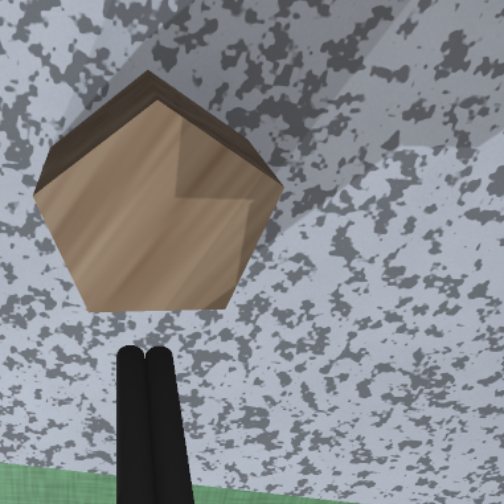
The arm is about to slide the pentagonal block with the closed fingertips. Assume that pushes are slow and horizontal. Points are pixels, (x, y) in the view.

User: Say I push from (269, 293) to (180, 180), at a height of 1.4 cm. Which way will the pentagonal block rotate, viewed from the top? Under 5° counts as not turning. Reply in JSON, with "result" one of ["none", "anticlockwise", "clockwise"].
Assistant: {"result": "anticlockwise"}

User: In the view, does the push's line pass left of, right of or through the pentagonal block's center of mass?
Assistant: Right of it
